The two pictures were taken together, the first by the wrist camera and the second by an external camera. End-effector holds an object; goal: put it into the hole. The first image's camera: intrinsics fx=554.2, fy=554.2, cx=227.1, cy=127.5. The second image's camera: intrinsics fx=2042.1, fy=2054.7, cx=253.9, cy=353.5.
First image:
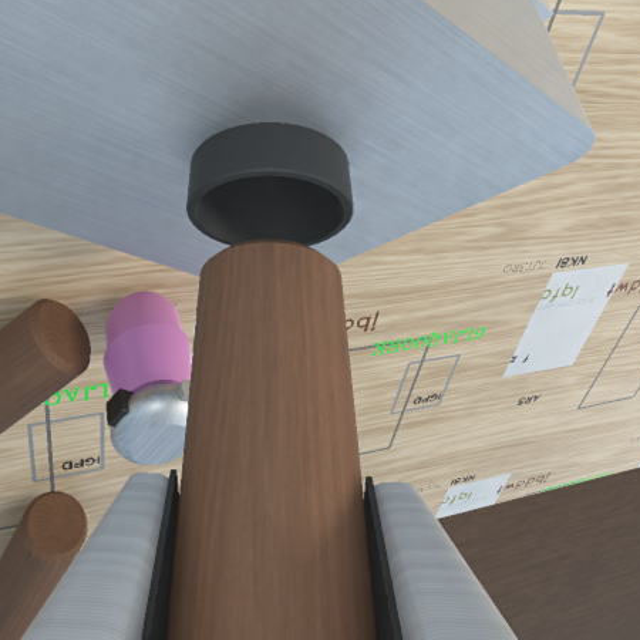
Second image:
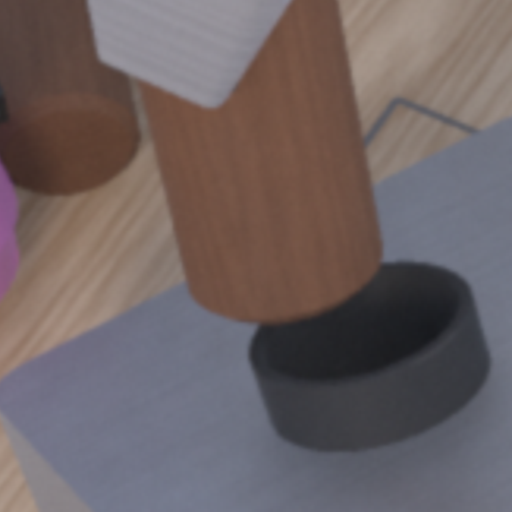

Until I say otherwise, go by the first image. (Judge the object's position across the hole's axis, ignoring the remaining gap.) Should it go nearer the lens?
Yes
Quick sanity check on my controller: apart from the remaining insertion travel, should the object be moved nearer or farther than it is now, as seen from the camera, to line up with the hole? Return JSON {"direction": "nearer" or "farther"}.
{"direction": "nearer"}
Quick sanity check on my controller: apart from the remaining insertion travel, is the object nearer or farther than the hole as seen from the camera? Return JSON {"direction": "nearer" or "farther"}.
{"direction": "farther"}
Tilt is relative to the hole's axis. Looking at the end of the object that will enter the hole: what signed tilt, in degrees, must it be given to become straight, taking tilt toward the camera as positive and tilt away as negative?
6°
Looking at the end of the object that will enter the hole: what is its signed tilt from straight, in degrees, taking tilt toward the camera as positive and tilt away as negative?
-6°
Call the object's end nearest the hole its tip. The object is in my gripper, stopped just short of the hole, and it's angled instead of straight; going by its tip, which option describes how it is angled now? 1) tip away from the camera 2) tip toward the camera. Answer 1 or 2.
1
